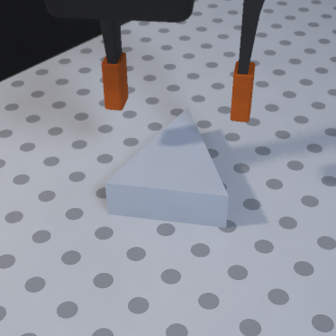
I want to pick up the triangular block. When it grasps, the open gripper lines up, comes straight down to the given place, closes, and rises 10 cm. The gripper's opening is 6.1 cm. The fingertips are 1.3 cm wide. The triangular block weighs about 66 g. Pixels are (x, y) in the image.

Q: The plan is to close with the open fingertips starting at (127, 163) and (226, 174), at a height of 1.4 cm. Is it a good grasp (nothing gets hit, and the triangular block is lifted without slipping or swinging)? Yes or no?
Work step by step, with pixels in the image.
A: Way in: clear.
The fingers overlap it by 1.0 cm from their tips.
Width at the pads: 4.9 cm
Once gripped, the pads press on it about 20° from head-on.
Weight: about 66 g
Center of mass: (174, 174), 0.2 cm horizontally from the middle of where it's gripped
The pads can hold that.
Answer: Yes
